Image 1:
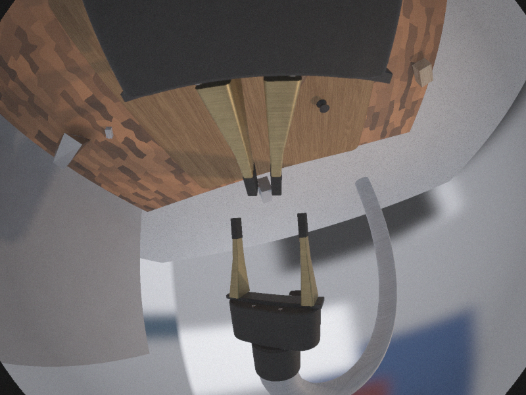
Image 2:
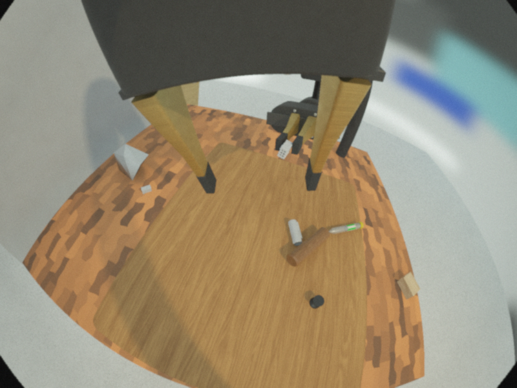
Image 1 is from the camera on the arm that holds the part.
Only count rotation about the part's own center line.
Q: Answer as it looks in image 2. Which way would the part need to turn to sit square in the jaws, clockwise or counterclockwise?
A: counterclockwise
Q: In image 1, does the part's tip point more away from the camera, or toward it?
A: away
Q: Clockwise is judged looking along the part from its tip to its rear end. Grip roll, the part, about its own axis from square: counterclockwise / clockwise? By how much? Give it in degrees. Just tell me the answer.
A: clockwise, 18°
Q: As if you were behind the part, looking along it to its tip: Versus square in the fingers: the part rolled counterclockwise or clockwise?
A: counterclockwise
